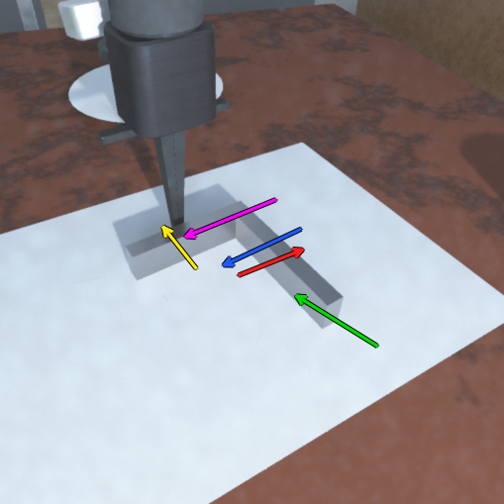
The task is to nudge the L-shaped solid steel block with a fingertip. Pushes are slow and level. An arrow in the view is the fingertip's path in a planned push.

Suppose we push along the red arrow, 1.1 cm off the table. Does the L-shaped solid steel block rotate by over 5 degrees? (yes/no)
yes
